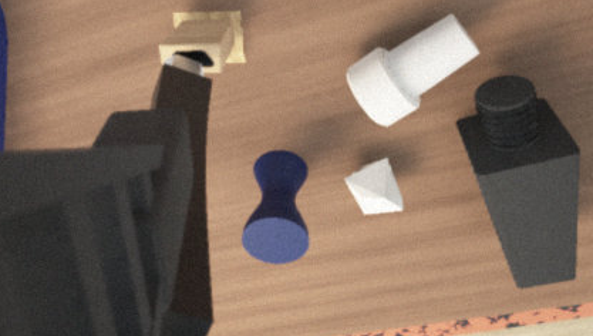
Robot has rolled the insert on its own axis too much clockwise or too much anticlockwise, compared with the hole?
clockwise
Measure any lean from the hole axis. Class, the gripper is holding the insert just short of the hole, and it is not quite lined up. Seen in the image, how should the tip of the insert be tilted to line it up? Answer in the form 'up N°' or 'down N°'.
up 2°
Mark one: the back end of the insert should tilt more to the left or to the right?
left
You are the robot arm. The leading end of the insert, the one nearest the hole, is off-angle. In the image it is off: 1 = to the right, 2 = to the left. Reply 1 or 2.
2
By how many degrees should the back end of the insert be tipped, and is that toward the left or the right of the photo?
11°, toward the left.
